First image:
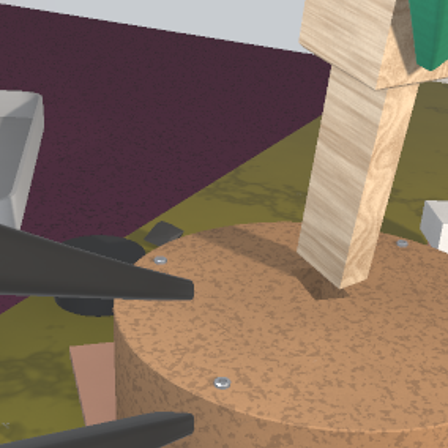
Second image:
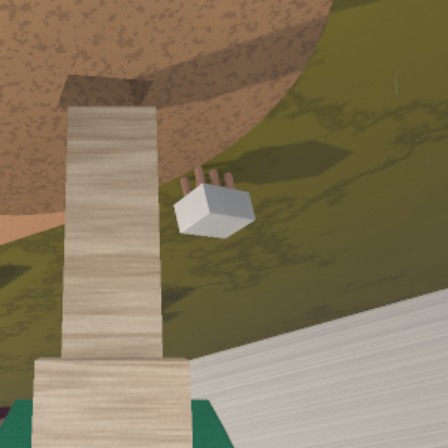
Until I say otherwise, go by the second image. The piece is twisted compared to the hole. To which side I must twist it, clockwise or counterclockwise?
Clockwise

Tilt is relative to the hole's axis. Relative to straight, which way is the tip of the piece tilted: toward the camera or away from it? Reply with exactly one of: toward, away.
away

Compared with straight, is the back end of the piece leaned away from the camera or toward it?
Toward the camera

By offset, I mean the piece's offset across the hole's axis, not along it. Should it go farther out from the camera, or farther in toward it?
Farther in toward the camera, 5.9 mm.

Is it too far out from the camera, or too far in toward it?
Too far out from the camera, 5.9 mm.

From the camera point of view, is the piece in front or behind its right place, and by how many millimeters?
Behind, 5.9 mm

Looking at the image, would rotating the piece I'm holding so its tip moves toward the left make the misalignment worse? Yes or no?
No

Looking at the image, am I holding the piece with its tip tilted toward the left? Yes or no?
No
